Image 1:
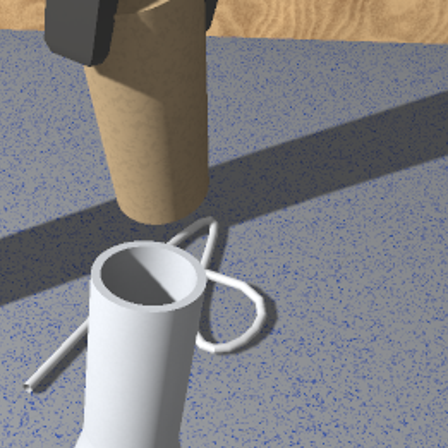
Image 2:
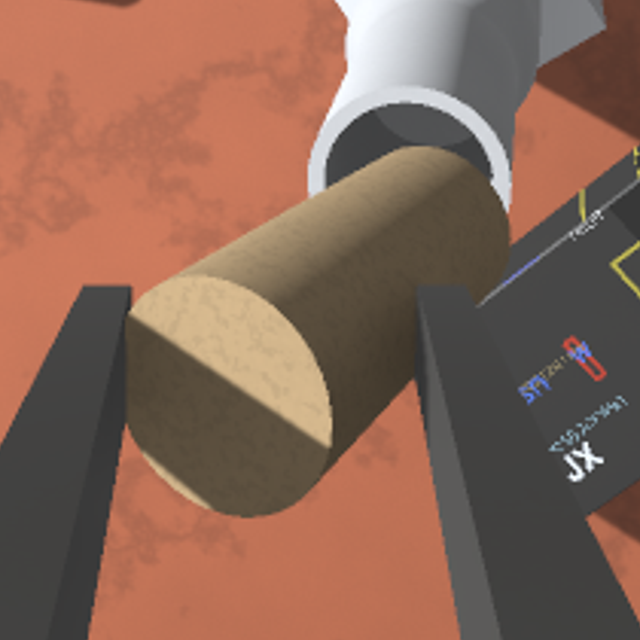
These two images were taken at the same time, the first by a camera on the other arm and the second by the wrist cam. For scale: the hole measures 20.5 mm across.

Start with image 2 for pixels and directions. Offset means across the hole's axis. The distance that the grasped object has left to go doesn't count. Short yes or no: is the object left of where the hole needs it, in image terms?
No
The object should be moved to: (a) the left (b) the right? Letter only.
a
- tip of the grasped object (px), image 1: (162, 188)
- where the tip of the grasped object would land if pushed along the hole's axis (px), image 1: (153, 263)
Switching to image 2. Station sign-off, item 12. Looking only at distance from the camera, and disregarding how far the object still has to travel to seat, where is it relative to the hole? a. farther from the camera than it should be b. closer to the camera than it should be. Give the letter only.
b
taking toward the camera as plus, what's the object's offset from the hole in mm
+2.3 mm
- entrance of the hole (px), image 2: (408, 184)
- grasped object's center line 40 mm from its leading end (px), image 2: (247, 374)
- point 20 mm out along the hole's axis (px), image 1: (158, 187)
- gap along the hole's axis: 17.6 mm
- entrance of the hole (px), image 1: (148, 275)
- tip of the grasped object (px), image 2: (430, 228)
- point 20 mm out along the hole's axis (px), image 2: (392, 248)
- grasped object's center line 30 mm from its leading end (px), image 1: (143, 53)
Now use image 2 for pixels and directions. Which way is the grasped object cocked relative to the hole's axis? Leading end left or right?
right
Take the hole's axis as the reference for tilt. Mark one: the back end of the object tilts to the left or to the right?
left
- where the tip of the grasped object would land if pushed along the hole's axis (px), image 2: (441, 173)
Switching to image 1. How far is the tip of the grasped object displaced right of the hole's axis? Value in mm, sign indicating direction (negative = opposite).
0.7
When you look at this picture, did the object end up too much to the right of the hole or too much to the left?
right
